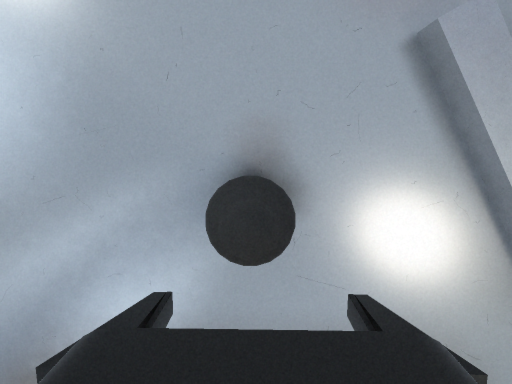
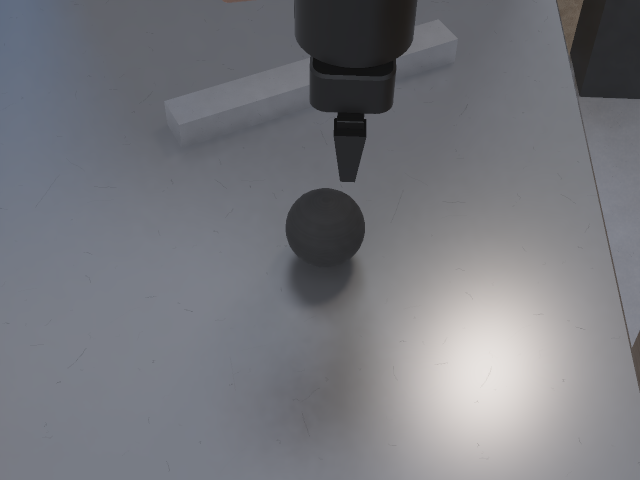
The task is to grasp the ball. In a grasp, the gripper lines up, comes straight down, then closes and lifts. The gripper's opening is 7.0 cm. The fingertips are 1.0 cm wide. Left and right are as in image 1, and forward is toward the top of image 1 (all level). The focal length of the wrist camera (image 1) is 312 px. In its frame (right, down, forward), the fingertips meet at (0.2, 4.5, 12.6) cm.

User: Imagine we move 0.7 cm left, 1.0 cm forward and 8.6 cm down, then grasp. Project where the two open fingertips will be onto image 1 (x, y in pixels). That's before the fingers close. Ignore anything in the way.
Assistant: (197, 223) and (302, 224)

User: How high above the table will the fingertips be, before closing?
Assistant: 2.5 cm

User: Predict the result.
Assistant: It's held firmly, and lifts cleanly.

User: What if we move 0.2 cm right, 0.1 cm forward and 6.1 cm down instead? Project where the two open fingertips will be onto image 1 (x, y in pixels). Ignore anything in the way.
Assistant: (203, 249) and (321, 250)

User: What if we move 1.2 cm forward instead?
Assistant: (171, 274) and (348, 276)

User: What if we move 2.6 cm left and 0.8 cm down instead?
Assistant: (118, 292) and (281, 294)
